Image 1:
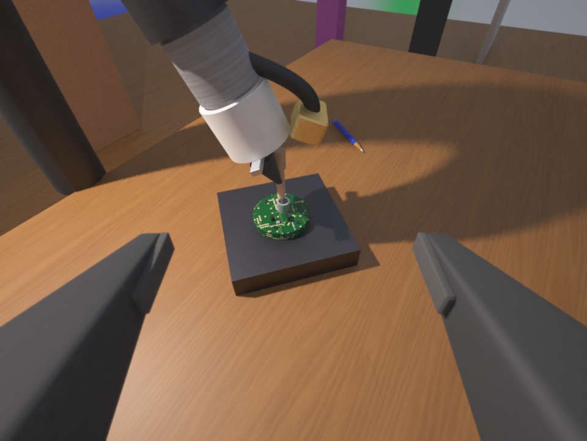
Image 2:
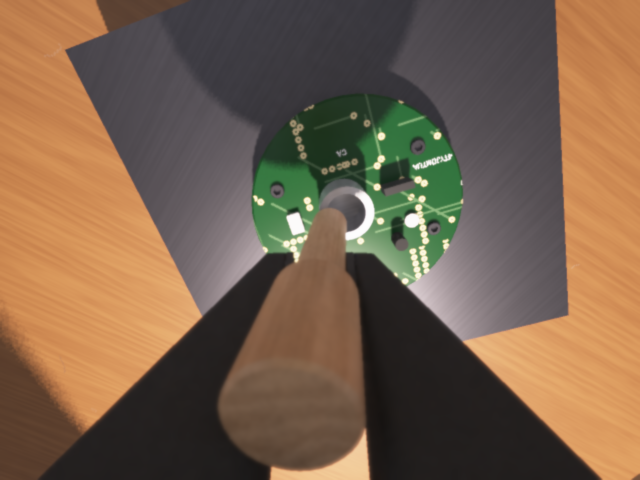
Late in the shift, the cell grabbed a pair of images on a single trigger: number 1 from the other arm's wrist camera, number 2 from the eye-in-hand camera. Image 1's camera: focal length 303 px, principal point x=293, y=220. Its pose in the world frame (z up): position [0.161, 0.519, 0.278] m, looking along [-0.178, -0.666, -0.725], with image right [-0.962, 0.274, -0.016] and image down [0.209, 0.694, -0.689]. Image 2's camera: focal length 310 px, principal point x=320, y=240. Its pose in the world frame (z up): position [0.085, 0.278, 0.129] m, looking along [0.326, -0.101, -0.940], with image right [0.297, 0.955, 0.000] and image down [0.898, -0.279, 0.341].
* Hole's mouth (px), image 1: x=283, y=200
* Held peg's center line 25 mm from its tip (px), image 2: x=321, y=265
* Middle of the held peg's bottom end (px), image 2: x=329, y=224
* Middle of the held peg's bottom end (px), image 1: x=281, y=196
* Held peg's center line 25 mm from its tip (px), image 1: x=280, y=177
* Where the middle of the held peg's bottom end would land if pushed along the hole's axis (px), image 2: x=329, y=221
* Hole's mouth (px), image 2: x=346, y=213
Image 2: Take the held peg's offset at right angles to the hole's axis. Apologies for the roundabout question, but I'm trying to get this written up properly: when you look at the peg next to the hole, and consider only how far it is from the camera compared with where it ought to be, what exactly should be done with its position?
Move it closer to the camera
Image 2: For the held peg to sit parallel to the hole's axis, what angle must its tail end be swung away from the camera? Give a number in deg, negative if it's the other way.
1
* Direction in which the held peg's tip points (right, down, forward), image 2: [0.09, -0.34, 0.94]
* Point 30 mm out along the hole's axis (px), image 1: x=282, y=179
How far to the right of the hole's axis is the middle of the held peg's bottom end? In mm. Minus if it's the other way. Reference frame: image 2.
-4.8
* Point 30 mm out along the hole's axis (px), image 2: x=360, y=259
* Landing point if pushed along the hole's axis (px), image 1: x=281, y=198
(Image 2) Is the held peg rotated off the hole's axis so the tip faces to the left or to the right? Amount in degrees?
5° right
